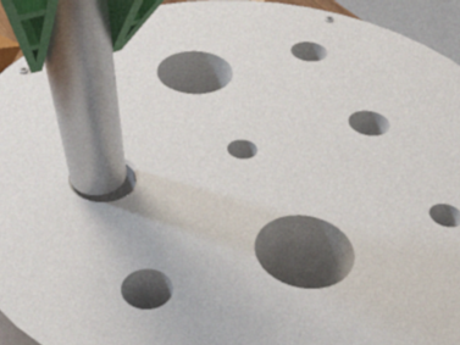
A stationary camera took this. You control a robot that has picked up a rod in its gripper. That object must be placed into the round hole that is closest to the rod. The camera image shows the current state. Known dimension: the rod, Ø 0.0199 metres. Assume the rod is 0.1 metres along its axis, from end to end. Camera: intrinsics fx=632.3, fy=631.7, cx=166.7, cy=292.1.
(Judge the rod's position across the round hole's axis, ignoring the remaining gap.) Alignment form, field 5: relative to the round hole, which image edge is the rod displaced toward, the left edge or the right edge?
Left edge
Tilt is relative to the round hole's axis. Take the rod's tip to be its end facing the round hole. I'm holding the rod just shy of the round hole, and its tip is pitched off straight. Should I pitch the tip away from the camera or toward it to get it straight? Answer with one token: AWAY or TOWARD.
TOWARD
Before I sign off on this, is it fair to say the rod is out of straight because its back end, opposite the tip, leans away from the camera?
No
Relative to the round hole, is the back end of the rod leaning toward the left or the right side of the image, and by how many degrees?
Toward the left side, 2.6 degrees
